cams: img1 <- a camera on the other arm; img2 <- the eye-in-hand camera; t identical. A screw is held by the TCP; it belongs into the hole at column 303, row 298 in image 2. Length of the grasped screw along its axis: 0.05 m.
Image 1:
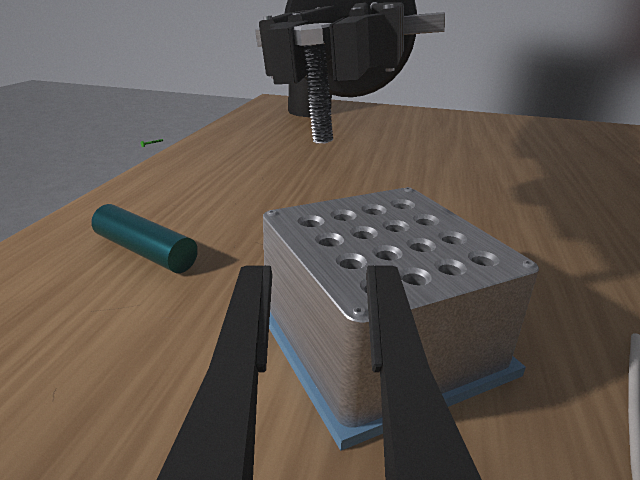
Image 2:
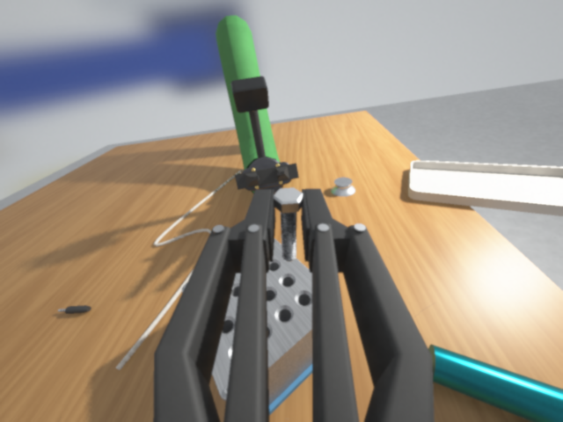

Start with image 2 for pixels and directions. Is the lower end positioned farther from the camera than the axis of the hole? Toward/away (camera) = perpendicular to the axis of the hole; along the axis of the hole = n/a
Yes

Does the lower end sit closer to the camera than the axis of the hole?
No

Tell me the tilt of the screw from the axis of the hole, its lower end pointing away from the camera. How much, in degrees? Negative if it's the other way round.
-0.6

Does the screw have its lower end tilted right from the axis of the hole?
No
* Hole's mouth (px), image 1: (310, 220)
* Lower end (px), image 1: (323, 140)
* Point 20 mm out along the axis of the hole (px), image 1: (311, 185)
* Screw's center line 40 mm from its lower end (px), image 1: (314, 50)
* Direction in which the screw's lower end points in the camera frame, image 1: [0.09, 0.87, 0.48]
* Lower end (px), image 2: (289, 256)
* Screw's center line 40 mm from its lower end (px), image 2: (288, 208)
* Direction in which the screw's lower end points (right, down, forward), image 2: [0.03, 0.81, 0.58]
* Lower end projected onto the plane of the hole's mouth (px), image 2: (296, 293)
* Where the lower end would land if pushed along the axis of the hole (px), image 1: (320, 226)
